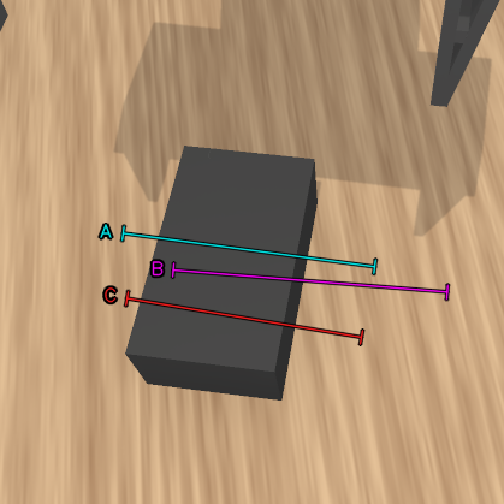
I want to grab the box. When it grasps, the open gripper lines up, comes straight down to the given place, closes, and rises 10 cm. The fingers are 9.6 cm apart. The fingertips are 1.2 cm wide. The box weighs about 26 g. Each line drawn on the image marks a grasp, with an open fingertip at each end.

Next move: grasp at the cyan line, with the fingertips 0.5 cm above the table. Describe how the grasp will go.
It's held firmly, and lifts cleanly.
